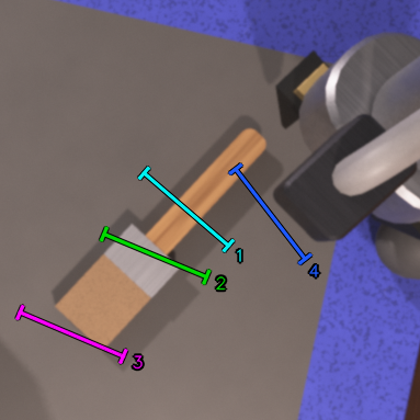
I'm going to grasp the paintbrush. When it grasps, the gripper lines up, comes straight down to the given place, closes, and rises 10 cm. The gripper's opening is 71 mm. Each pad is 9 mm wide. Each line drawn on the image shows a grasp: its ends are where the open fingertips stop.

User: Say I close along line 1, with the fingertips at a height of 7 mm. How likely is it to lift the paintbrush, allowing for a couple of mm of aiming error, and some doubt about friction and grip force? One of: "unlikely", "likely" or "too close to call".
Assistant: likely
